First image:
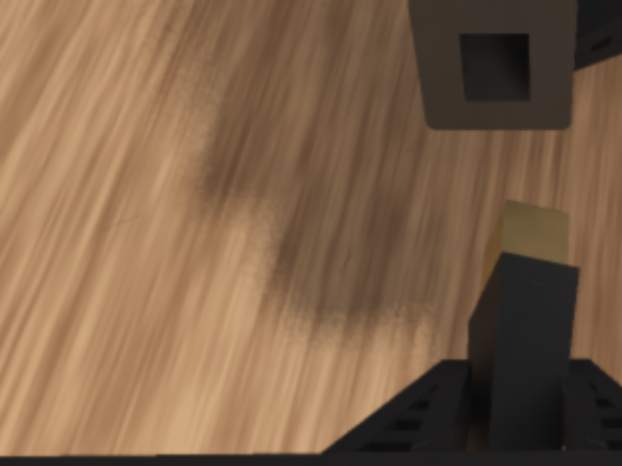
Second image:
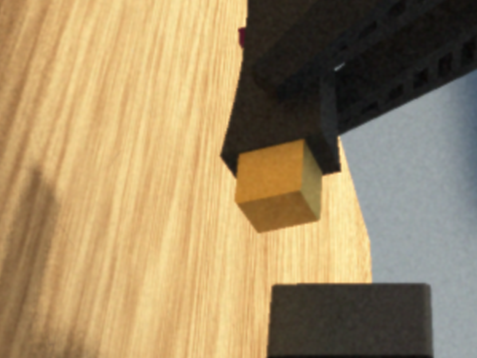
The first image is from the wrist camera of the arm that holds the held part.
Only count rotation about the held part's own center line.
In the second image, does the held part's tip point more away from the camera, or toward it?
Toward
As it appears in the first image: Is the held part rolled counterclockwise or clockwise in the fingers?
Clockwise
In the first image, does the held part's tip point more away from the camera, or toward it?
Away
